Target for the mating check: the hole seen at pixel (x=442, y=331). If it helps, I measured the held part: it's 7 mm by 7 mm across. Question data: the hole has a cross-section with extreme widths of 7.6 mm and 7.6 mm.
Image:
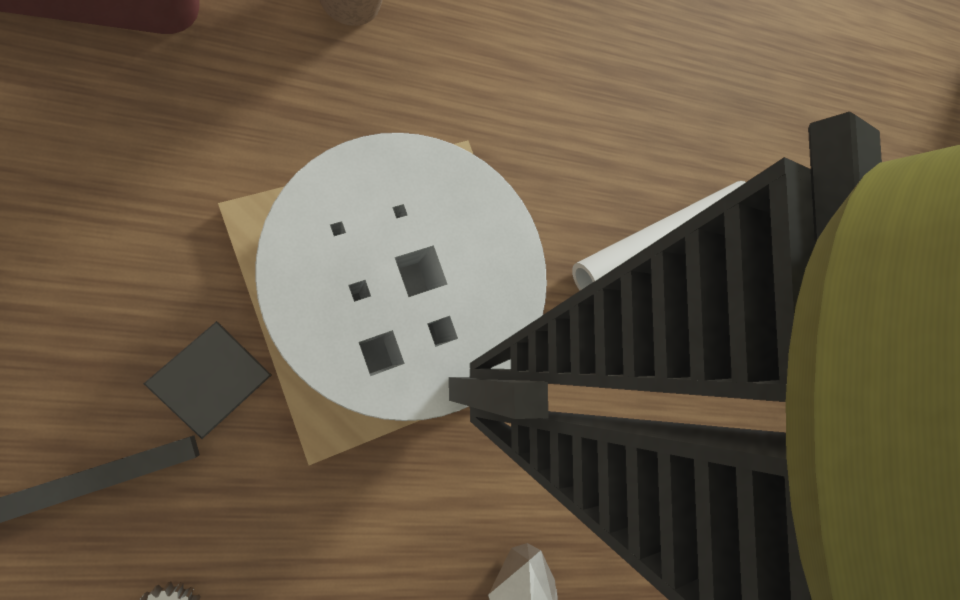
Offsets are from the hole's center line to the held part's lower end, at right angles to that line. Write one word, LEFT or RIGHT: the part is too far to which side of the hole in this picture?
RIGHT
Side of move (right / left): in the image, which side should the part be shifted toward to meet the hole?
Left
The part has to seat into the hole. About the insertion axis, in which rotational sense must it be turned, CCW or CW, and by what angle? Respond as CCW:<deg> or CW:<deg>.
CCW:20
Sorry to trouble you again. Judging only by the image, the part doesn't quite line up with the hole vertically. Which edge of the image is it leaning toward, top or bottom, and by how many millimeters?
Bottom, 17 mm
